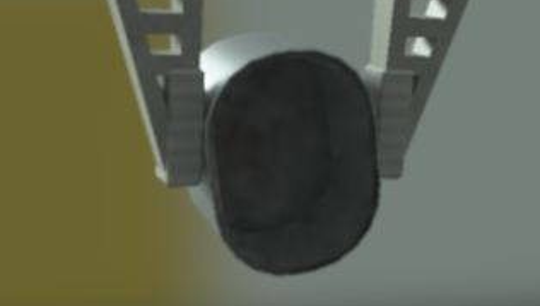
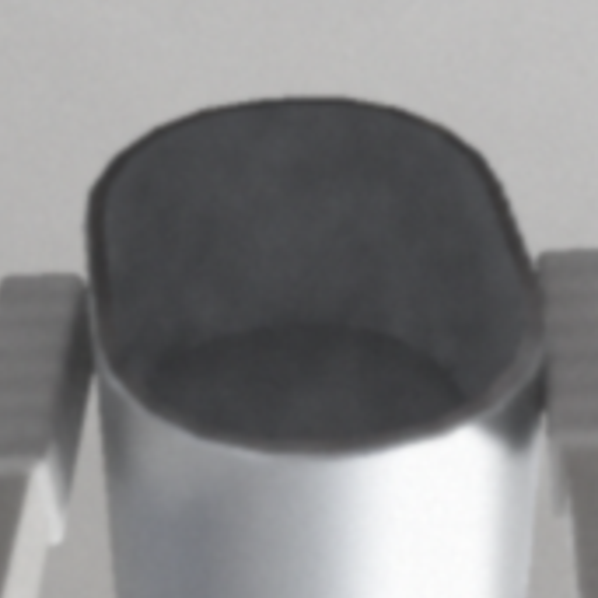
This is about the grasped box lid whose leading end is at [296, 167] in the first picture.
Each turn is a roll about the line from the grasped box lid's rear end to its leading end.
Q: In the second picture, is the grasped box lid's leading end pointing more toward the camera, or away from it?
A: Toward
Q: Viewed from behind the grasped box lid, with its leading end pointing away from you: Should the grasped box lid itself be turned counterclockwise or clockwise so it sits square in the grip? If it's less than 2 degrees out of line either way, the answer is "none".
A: Counterclockwise
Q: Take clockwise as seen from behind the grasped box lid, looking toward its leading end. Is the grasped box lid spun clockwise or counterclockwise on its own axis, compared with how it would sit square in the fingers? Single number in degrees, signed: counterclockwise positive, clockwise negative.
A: -11
